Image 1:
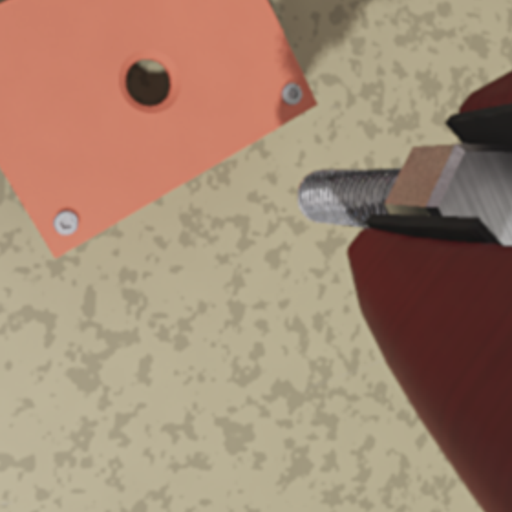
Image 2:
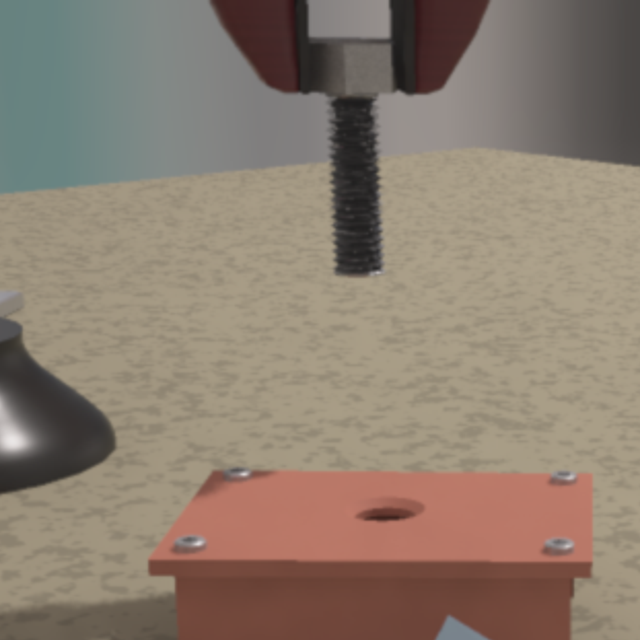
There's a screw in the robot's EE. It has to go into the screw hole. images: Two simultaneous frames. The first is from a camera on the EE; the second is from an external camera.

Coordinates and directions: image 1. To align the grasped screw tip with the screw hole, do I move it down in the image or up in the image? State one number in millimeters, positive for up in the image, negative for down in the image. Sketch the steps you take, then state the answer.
Leading end at (319, 195), screw hole at (150, 81)
Gap along the axis ≈ 36.0 mm
Pushed straight in, it lands at (247, 195)
Its miss has a component of 132.7 px down in the image
Scale that way ≈ 4.44 px/mm
Offset = 132.7 / 4.44 = 29.9 mm
Answer: +29.9
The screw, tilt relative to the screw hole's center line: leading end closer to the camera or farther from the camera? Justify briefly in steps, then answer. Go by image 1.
Leading end at (319, 195)
30 mm back along its center line: (422, 201)
If it were straight, that would be at (416, 196)
The difference has a component of 4.7 px farther from the camera
At about 5.92 px/mm, that's 4.7 / 5.92 = 0.8 mm
Its tail end leans asin(0.8 / 30) = 2° that way, so its leading end points closer to the camera
Answer: closer
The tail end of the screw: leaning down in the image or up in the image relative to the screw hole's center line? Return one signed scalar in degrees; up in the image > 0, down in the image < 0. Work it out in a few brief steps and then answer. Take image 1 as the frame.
Leading end at (319, 195)
30 mm back along its center line: (422, 201)
If it were straight, that would be at (416, 196)
The difference has a component of 6.5 px down in the image
At about 6.87 px/mm, that's 6.5 / 6.87 = 0.9 mm
Its tail end leans asin(0.9 / 30) = 2° that way, so its leading end points up in the image
Answer: -2
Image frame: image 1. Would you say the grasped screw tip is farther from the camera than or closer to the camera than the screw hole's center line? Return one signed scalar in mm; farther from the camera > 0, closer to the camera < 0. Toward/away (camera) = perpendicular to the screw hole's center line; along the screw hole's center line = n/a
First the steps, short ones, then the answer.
Image 1: leading end at (319, 195), screw hole at (150, 81)
Image 2: leading end at (359, 274), screw hole at (385, 508)
Let g be the gap along the axis, d the offset away from image 1's camera, and s the offset downward in image 1
s ≈ 29.9 mm
In image 1 it looks 15.1 mm out along the axis: 0.28 g + 0.9 d - 0.32 s = 15.1
In image 2 it looks 44.6 mm out along the axis: 0.95 g + 0.12 d + 0.28 s = 44.6
Solving: g = 36.1 mm, d = 16.2 mm
Answer: +16.2
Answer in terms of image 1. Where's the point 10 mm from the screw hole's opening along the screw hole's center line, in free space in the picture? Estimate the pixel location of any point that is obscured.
(161, 74)
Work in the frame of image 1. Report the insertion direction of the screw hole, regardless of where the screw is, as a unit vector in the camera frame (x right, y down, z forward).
[-0.36, -0.01, 0.93]
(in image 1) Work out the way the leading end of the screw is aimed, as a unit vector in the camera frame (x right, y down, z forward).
[-0.39, -0.04, 0.92]
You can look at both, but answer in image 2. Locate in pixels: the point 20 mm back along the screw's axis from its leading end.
(355, 167)
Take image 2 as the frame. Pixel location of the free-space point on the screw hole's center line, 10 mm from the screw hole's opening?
(383, 454)
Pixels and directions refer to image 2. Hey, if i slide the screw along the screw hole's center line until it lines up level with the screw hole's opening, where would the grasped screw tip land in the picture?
(365, 456)
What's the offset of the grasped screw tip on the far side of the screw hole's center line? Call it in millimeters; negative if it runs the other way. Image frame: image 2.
+33.9
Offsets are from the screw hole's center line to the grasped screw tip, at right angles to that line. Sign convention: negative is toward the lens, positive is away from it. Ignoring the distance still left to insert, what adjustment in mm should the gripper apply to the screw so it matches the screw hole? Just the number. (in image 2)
-33.9
